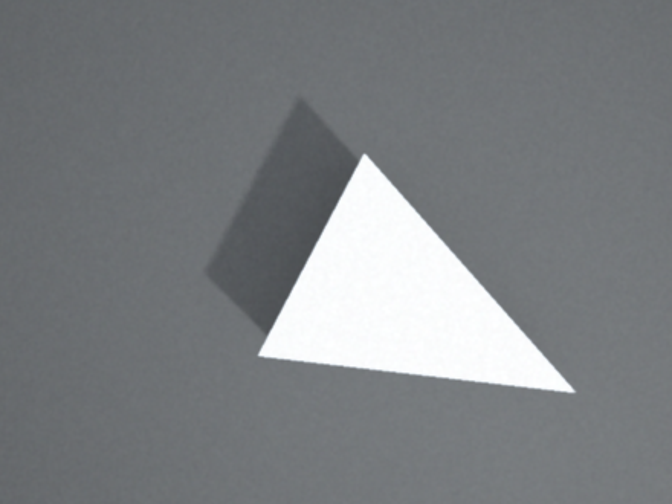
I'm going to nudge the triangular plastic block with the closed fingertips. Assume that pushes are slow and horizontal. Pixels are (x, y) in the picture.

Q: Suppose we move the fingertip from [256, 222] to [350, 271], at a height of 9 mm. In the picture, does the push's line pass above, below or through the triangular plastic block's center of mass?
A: Through it

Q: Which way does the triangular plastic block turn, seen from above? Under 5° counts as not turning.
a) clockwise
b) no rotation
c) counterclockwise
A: b
